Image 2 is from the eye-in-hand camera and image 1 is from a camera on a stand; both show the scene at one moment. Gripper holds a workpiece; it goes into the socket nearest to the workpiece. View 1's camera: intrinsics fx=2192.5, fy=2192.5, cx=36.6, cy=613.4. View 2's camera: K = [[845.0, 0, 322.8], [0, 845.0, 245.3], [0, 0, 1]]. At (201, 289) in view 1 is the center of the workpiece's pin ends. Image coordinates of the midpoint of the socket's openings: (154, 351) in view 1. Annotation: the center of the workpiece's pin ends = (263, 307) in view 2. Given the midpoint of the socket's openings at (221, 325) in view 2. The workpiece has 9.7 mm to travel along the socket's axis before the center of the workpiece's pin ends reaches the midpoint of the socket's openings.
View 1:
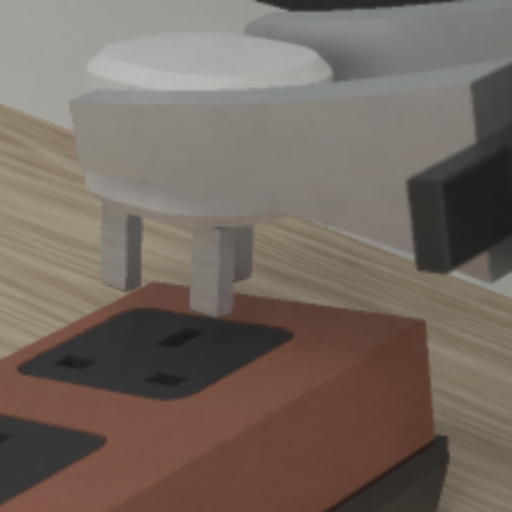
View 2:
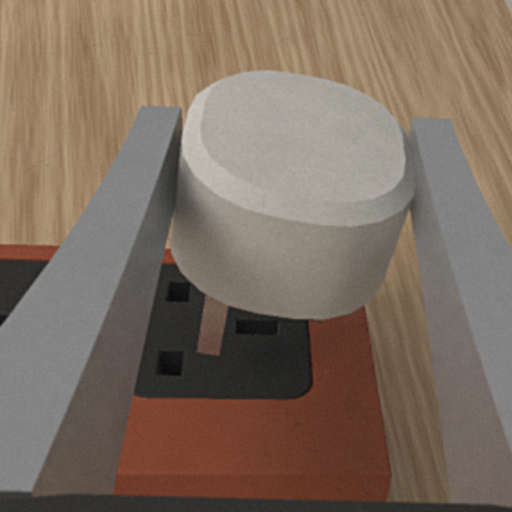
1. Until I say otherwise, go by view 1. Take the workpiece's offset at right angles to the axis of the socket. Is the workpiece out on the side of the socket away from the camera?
Yes

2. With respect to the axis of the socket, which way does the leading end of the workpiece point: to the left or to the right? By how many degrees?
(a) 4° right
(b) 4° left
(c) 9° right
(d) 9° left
d

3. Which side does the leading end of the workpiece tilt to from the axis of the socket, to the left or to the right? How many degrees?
left, 9°

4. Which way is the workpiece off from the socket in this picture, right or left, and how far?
Right, 10 mm

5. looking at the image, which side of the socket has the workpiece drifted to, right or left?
right

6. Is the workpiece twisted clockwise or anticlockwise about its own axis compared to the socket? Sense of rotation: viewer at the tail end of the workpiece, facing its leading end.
clockwise

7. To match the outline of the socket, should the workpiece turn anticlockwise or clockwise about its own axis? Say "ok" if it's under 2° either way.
anticlockwise
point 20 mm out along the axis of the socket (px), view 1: (140, 246)
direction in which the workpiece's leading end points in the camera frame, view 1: [0.00, 0.90, 0.43]
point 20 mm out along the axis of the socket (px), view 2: (222, 247)
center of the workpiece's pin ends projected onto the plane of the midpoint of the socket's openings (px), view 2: (261, 344)
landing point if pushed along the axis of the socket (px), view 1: (207, 339)

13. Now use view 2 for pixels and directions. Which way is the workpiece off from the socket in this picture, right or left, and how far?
Right, 8 mm

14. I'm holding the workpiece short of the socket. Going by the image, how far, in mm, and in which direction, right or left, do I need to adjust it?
8 mm, left

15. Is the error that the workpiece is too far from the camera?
No

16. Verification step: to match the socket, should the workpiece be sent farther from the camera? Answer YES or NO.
YES
